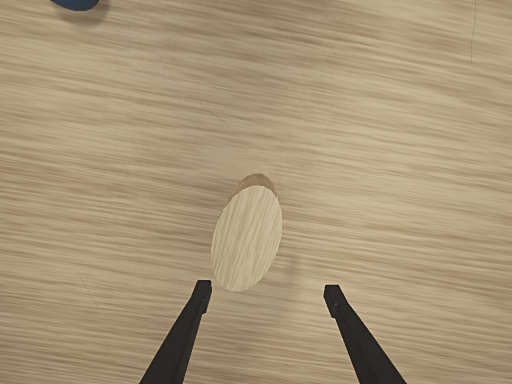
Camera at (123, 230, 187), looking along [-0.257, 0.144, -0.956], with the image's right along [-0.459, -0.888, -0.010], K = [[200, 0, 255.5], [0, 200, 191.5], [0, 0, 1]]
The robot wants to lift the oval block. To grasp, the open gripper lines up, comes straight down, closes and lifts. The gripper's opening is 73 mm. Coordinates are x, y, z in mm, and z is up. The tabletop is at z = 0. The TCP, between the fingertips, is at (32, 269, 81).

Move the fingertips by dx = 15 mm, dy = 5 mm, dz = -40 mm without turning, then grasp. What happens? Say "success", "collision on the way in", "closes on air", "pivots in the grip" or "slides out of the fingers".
success
